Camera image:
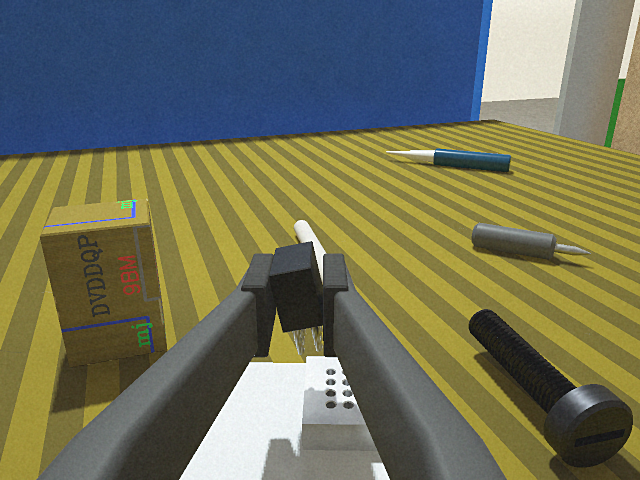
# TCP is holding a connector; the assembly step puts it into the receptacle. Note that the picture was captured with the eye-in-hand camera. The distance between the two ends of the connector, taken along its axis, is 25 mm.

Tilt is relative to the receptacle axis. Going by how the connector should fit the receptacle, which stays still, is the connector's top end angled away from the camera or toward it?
The top end is angled 4 degrees away from the camera.
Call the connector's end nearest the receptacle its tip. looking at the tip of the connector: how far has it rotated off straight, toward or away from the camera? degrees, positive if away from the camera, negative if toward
-4°
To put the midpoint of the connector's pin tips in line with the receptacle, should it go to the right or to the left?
right
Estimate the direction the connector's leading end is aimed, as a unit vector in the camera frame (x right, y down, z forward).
[0.21, 0.93, 0.31]
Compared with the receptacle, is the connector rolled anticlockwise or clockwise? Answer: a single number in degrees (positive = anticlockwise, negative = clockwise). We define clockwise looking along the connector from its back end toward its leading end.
1
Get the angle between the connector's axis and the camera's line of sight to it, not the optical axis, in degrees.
62°
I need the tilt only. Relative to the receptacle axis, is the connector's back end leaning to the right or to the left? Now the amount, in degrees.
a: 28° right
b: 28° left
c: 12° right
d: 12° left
d
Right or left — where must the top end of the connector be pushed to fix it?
It must be pushed to the right.
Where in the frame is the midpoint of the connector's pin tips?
(311, 337)
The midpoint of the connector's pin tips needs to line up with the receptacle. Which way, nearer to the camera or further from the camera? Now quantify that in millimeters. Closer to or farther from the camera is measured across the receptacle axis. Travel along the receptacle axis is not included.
further, 1 mm
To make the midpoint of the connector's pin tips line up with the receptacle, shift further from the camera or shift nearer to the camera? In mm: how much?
further, 1 mm
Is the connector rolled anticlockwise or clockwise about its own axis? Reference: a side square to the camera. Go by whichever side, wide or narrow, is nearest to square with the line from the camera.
clockwise
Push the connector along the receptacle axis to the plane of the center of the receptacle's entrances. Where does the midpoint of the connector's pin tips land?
(311, 388)
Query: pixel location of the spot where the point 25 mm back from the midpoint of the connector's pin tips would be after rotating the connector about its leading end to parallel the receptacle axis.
(310, 259)
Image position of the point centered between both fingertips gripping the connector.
(299, 284)
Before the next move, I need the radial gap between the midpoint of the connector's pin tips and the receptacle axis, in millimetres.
8 mm
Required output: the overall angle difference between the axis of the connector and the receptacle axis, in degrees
13°
